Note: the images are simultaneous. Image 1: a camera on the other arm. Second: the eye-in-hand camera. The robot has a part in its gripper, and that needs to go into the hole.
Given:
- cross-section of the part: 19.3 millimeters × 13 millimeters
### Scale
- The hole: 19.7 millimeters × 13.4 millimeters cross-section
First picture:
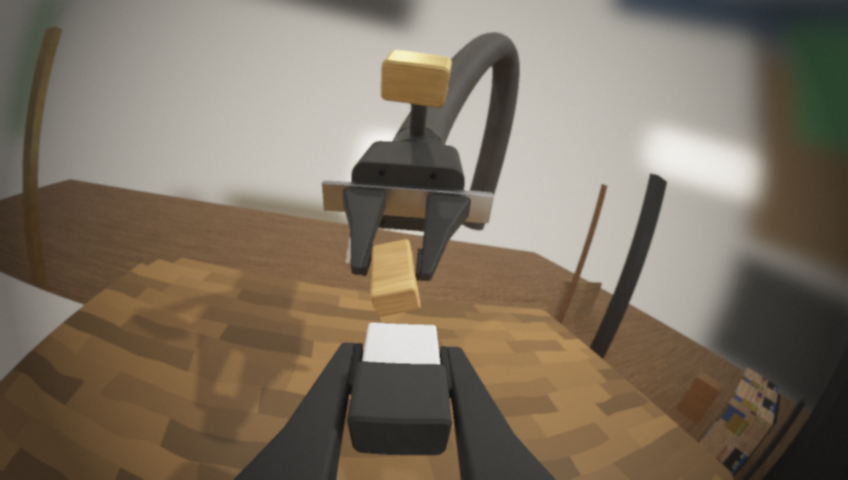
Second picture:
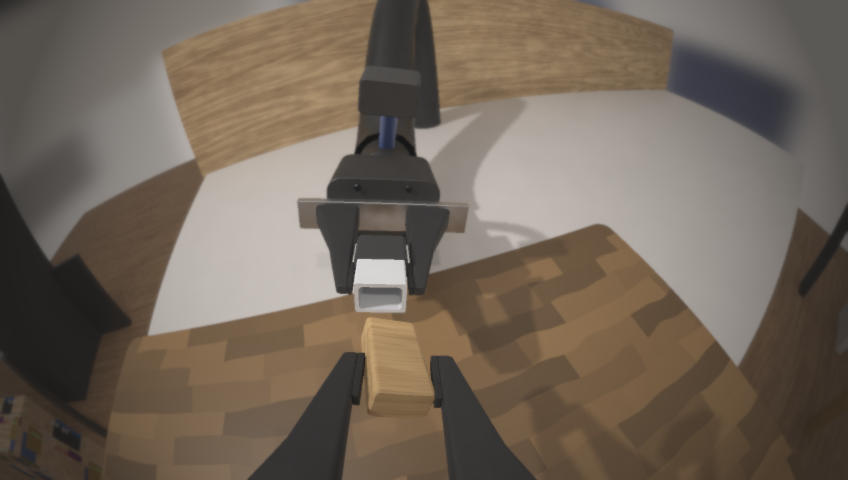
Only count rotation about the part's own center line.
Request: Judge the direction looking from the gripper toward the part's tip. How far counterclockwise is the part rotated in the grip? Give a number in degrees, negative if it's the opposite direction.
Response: -13.8
